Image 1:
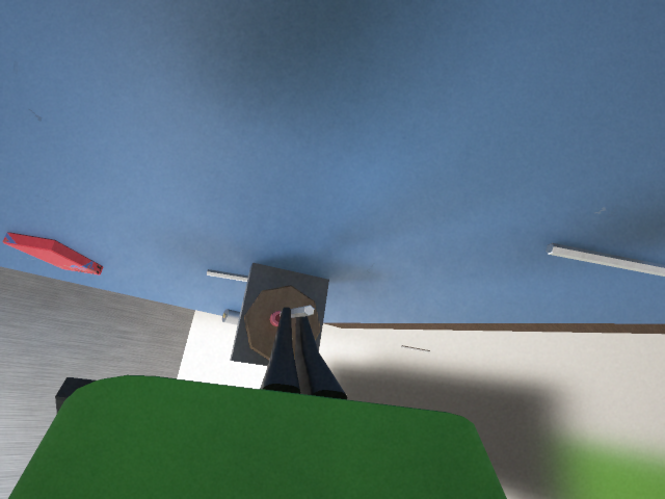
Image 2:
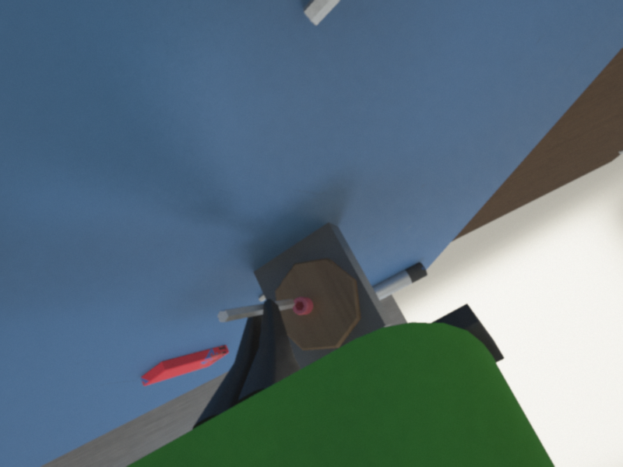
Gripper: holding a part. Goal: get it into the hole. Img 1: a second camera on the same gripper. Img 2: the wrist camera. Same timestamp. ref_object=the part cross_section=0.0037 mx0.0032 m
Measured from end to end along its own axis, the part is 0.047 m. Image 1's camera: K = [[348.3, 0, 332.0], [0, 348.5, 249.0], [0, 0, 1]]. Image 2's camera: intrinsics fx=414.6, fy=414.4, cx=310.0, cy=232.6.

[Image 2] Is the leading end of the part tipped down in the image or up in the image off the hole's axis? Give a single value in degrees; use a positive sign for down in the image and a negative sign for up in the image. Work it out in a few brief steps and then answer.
Leading end at [290, 303]
30 mm back along its center line: [252, 310]
If it were straight, that would be at [249, 304]
The difference has a component of 6.1 px down in the image
At about 3.18 px/mm, that's 6.1 / 3.18 = 1.9 mm
Its rear end leans asin(1.9 / 30) = 4° that way, so its leading end points up in the image
Answer: -4
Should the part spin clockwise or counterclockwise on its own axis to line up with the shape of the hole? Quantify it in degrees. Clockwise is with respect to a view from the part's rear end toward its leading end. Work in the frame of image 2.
Hard to tell from this view: probably between 5 degrees clockwise and 23 degrees counterclockwise. A closer look or another angle would help.
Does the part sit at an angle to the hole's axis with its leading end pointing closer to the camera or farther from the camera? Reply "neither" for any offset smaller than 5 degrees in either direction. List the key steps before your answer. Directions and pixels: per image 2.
If it were straight, the part would be seen about 26° from end-on
It's seen about 24° from end-on
Its rear end leans 26 - 24 = 2° closer to the camera, so its leading end points farther from the camera
Answer: neither
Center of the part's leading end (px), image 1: [283, 314]
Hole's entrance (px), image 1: [279, 318]
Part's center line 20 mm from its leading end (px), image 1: [292, 313]
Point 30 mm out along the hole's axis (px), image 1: [293, 311]
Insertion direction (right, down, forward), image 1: [-0.33, 0.27, 0.91]
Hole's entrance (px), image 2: [299, 305]
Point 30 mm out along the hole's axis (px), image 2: [261, 307]
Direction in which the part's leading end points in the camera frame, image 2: [0.36, 0.08, 0.93]
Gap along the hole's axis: 7.6 mm
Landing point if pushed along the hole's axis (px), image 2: [299, 303]
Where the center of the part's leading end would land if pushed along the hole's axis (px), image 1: [280, 316]
